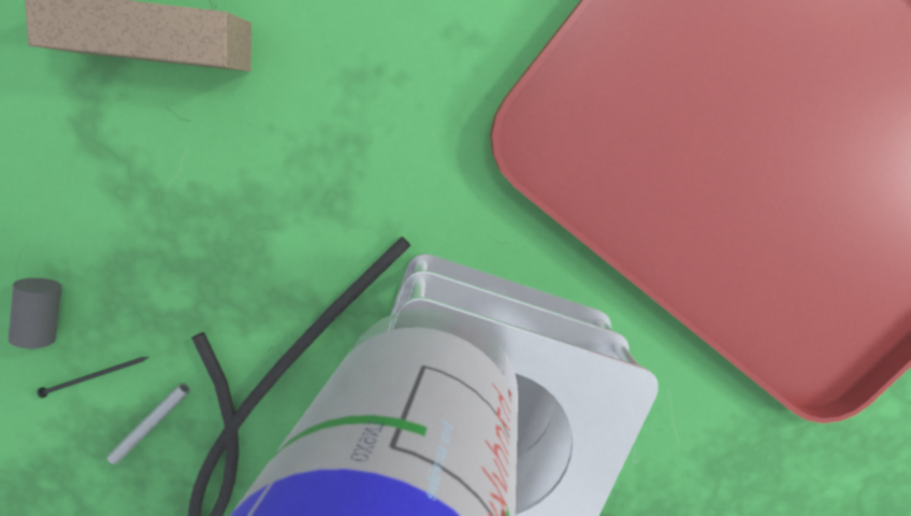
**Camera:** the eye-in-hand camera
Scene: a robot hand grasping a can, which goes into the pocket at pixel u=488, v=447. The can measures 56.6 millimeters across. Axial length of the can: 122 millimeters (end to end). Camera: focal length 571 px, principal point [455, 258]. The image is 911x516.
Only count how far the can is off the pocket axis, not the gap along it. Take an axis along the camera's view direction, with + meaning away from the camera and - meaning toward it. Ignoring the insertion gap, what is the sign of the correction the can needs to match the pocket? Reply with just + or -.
+
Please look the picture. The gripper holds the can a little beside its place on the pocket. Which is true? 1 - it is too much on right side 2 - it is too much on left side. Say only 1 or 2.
2
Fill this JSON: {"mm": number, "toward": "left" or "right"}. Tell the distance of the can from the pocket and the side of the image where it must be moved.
{"mm": 18, "toward": "right"}
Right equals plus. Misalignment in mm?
-18 mm
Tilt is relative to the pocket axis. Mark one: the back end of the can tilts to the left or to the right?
left
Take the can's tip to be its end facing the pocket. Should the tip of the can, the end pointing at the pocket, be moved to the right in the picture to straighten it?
No
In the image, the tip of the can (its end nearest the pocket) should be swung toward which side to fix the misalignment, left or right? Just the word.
left
